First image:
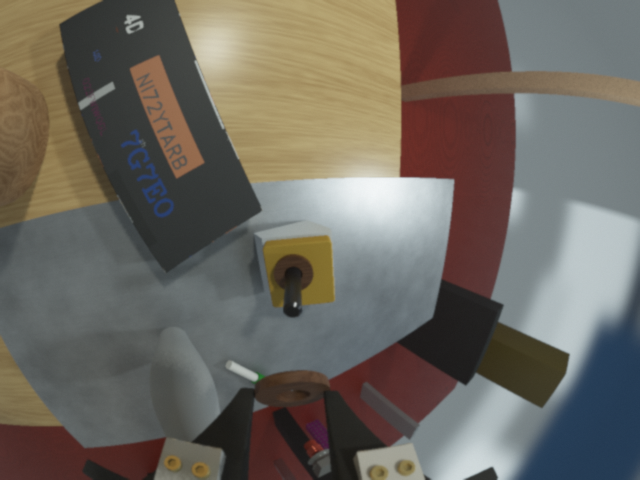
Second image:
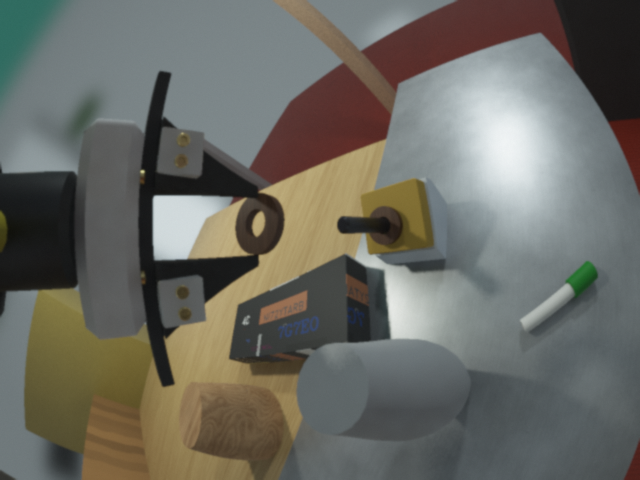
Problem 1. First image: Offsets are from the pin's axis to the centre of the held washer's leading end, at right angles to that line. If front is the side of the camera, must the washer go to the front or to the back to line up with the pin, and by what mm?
To the back, 2 mm.

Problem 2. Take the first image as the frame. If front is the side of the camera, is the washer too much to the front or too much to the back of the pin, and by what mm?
Too much to the front, 2 mm.

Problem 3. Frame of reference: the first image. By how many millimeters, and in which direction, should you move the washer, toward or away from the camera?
2 mm away from the camera

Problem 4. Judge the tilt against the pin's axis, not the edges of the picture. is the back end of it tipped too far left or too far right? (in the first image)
right

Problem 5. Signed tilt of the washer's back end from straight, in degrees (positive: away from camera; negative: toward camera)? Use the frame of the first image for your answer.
+15°

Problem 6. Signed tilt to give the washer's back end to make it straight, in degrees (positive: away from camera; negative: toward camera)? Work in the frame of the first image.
-15°
